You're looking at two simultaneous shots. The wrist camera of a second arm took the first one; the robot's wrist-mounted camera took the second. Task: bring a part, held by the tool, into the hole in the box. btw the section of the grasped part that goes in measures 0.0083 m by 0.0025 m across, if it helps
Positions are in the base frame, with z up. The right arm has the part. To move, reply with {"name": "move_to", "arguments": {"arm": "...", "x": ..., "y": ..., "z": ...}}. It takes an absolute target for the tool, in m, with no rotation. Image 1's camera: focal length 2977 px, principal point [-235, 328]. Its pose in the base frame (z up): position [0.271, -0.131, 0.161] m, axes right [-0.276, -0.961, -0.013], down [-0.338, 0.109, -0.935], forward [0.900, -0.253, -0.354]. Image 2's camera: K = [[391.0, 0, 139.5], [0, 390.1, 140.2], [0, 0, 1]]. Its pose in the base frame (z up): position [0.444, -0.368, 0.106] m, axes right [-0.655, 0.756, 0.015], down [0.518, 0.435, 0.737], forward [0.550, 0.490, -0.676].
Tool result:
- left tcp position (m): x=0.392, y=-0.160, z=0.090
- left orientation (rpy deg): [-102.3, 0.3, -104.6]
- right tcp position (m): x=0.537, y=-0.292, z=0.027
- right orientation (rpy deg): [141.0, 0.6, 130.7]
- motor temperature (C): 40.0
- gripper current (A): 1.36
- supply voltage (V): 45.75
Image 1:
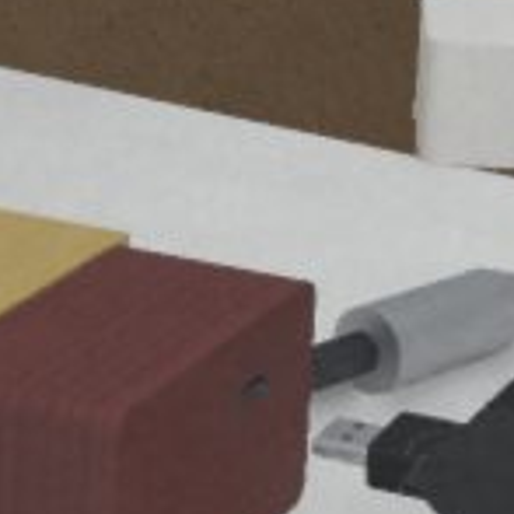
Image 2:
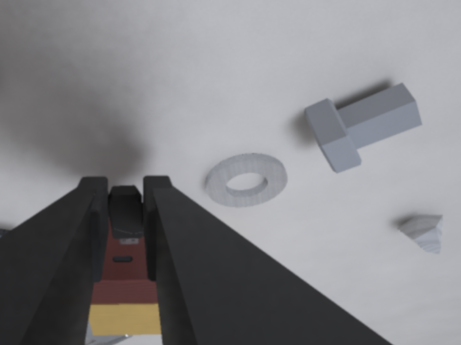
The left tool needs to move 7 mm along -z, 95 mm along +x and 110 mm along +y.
{"name": "move_to", "arguments": {"arm": "left", "x": 0.487, "y": -0.050, "z": 0.083}}
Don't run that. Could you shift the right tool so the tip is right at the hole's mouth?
{"name": "move_to", "arguments": {"arm": "right", "x": 0.546, "y": -0.288, "z": 0.030}}
